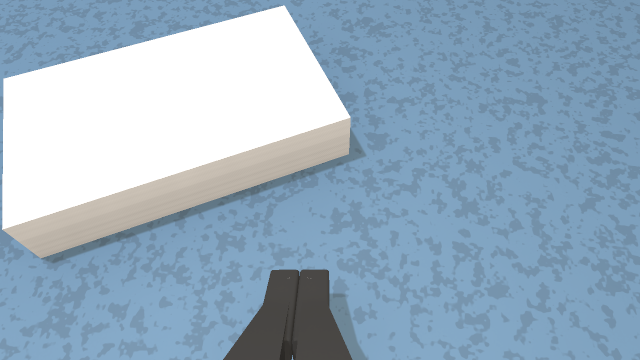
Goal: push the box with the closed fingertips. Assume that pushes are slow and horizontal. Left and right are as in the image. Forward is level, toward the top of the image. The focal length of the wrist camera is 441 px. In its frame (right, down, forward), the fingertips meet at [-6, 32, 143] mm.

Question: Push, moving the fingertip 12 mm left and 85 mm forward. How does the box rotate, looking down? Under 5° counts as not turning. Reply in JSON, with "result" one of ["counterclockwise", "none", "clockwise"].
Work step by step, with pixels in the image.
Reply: The push goes from [300, 279] to [276, 91].
In the image, it goes mostly up.
The center of mass is at [177, 116]. Projected to the push's height, it's at [175, 111].
The push's line passes right of the center of mass.
Pushing up, right of the center of mass, turns it counterclockwise.
Answer: {"result": "counterclockwise"}

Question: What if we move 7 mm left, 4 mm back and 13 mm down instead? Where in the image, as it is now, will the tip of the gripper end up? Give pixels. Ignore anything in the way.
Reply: [280, 303]

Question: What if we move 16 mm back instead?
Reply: [298, 329]
